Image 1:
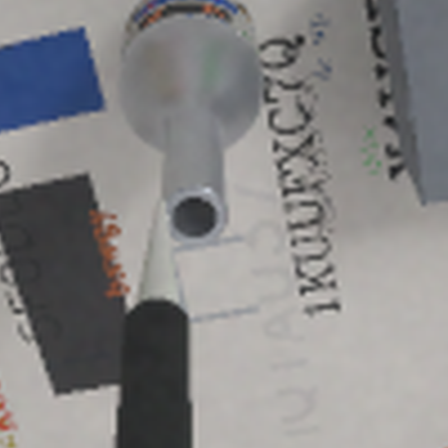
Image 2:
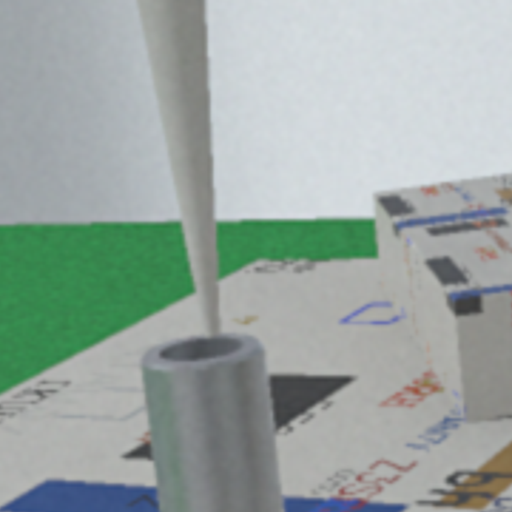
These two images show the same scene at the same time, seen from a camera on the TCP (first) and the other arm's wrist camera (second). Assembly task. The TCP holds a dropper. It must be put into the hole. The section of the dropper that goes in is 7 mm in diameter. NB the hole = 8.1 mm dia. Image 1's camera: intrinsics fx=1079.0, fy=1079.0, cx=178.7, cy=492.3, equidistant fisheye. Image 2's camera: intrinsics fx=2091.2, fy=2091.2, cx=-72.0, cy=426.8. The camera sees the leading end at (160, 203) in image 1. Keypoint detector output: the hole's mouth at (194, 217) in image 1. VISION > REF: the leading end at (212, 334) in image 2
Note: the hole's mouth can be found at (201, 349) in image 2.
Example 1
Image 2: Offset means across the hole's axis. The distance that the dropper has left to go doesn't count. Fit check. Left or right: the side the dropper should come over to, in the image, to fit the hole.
Left
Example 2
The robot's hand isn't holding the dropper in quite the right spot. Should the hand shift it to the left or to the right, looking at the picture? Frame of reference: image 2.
It should shift it to the left.
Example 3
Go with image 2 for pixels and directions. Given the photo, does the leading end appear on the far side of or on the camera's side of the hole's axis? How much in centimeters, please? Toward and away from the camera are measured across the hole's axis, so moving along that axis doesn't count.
camera's side, 0.72 cm
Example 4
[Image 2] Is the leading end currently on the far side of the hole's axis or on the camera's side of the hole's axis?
camera's side
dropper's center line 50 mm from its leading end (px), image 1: (155, 374)
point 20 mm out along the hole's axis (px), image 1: (196, 275)
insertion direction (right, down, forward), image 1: [0.00, -0.67, 0.74]
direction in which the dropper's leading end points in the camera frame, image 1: [0.00, -0.67, 0.74]
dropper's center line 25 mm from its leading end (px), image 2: (178, 59)
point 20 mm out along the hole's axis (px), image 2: (175, 139)
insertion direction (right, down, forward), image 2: [0.15, 0.95, 0.27]
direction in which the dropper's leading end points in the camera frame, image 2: [0.15, 0.95, 0.27]
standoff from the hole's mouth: 0.31 cm
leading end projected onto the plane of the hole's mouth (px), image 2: (216, 367)
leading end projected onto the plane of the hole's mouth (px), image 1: (161, 195)
